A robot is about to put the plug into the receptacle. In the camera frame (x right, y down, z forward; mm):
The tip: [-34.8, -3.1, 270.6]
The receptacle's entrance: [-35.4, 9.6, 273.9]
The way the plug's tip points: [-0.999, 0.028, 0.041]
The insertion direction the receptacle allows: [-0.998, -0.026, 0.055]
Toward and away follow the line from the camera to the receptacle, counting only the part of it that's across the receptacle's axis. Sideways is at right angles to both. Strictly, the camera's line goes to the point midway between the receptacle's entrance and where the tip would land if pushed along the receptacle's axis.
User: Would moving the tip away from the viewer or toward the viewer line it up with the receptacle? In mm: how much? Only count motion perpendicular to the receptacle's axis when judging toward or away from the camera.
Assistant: away, 3.5 mm
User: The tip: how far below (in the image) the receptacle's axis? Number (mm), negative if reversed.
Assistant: -12.6
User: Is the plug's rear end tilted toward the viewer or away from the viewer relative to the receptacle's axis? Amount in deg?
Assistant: away, 1°
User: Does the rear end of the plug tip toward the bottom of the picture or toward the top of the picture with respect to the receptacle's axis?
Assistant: up
